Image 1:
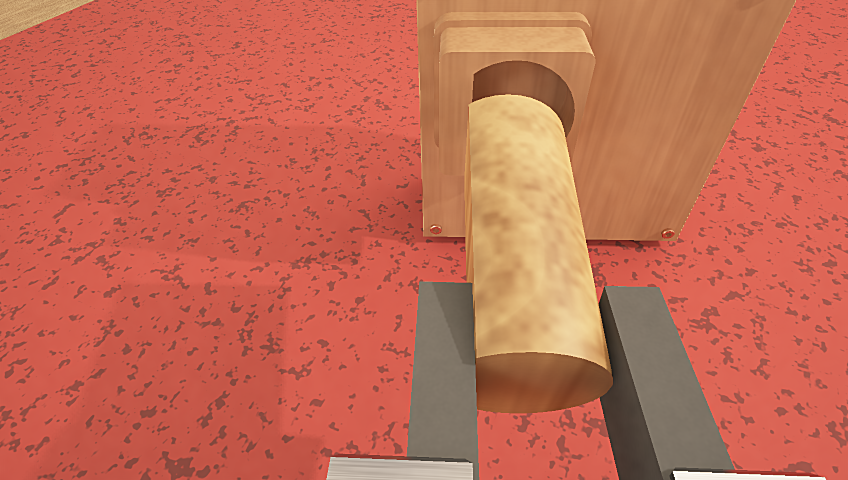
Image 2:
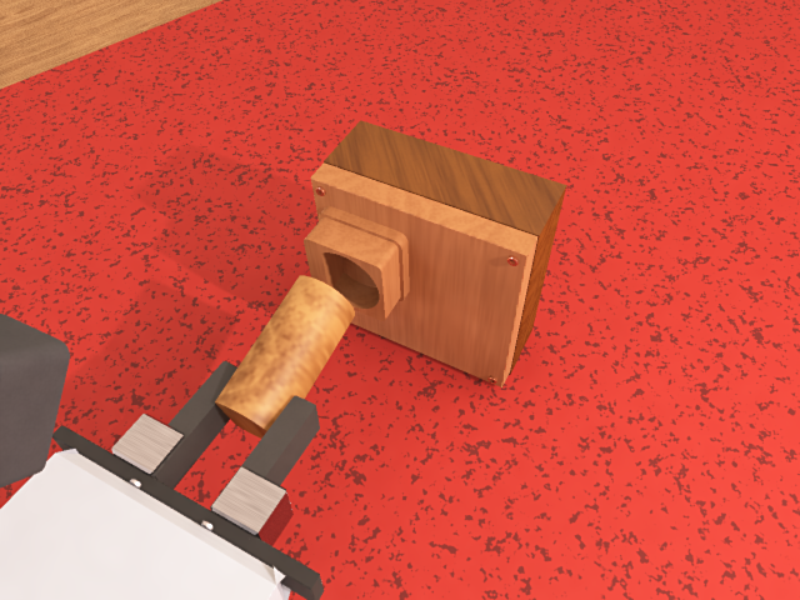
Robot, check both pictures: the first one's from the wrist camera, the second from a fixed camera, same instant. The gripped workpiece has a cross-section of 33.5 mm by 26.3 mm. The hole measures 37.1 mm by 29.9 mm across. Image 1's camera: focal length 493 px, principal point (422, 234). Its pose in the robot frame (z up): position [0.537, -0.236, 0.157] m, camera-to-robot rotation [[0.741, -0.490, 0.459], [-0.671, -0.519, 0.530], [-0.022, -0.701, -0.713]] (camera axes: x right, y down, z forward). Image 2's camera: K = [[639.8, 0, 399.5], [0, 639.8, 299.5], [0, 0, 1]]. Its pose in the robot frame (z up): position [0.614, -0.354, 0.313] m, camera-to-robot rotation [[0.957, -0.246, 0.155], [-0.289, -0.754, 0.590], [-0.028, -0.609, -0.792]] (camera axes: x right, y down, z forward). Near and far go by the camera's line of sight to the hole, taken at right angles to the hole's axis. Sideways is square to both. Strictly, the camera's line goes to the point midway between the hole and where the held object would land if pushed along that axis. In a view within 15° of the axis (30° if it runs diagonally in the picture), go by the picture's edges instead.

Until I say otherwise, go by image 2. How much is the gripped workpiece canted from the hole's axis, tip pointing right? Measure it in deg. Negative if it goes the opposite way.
-4

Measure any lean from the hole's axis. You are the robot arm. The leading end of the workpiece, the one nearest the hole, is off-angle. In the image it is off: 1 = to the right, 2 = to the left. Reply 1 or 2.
2

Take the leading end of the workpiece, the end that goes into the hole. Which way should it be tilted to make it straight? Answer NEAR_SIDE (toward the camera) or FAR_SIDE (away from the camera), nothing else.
FAR_SIDE

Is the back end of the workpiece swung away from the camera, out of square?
Yes
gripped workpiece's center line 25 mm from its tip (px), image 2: (295, 341)

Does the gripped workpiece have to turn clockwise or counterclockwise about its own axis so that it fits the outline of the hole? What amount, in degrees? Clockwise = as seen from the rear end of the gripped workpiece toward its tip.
0°
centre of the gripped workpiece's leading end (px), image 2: (323, 298)
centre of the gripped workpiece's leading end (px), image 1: (501, 144)
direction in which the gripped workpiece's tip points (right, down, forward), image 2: [0.45, -0.79, 0.41]
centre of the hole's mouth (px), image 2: (345, 281)
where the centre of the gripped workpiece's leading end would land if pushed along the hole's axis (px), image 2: (339, 277)
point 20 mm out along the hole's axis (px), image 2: (323, 311)
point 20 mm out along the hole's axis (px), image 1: (515, 161)
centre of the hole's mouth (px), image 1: (509, 120)
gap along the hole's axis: 13.9 mm
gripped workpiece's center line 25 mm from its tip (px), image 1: (507, 216)

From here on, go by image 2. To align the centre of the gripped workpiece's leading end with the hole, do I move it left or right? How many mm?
3.6 mm right

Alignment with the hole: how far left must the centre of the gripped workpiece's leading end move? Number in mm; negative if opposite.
-3.6
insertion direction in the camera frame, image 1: [0.05, -0.71, 0.70]
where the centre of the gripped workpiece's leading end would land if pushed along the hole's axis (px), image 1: (498, 117)
